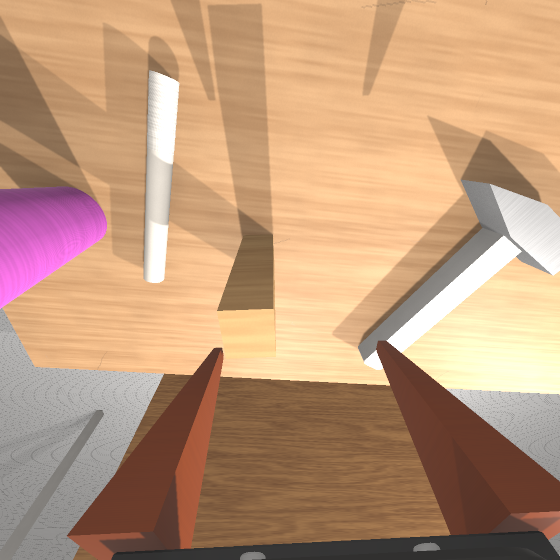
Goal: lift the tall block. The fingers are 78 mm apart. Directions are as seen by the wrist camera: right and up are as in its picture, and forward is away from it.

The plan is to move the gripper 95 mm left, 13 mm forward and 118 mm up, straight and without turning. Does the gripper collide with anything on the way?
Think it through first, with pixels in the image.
Path of the gripper's tip: (300, 348) to (129, 130)
Height above the table: 102 mm to 31 mm
Nothing is in the way.
Answer: No.
